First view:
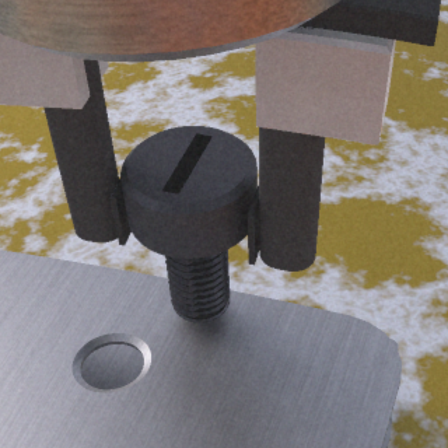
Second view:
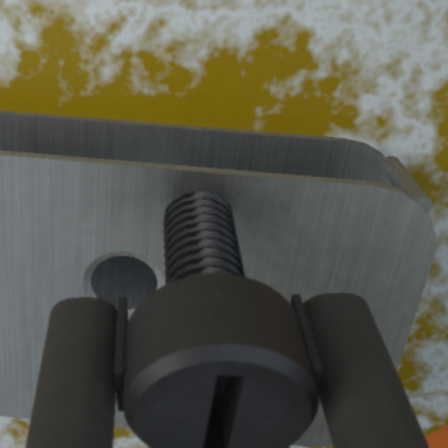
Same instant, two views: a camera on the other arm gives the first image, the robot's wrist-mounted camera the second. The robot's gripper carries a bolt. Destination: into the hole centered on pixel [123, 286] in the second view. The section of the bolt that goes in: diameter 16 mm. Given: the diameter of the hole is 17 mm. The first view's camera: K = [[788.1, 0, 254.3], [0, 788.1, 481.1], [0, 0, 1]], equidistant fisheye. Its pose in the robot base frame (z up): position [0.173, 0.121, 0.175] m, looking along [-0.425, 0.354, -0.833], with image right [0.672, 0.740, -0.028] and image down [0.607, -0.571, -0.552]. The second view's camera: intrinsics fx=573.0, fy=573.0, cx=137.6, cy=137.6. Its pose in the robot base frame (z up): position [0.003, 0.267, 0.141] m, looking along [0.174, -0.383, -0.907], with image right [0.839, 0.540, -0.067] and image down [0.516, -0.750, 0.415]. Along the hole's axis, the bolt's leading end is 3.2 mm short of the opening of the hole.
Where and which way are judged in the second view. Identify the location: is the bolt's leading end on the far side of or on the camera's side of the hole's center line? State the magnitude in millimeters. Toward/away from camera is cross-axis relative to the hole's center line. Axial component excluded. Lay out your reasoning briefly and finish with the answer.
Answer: The second view: leading end at (197,215), hole at (123,286)
The first view: leading end at (201,301), hole at (111,361)
Let g be the gap along the axis, d the offset away from the second view's camera, and s the offset to the right in the second view
s ≈ 16.6 mm
In the second view it looks -17.6 mm out along the axis: 0.63 g + 0.77 d - 0.07 s = -17.6
In the first view it looks 10.0 mm out along the axis: 0.69 g - 0.6 d - 0.4 s = 10.0
Solving: g = 3.2 mm, d = -24.0 mm
So: Camera's side, 24.0 mm

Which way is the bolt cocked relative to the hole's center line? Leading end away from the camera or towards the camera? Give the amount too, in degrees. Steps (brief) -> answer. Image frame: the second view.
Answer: If it were straight, the bolt would be seen about 32° from end-on
It's seen about 39° from end-on
Its tail end leans 39 - 32 = 7° away from the camera, so its leading end points towards the camera
So: Towards, 7°
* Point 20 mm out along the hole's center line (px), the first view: (97,306)
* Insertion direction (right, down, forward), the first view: [0.03, 0.55, 0.83]
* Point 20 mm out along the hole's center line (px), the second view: (115,345)
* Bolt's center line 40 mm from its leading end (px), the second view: (215,367)
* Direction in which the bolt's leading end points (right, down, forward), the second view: [0.01, -0.52, 0.86]
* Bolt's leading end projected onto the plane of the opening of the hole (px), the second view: (197,208)
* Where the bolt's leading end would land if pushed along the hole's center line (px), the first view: (202,310)

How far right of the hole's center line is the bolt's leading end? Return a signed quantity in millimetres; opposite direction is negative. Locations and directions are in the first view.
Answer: +26.0
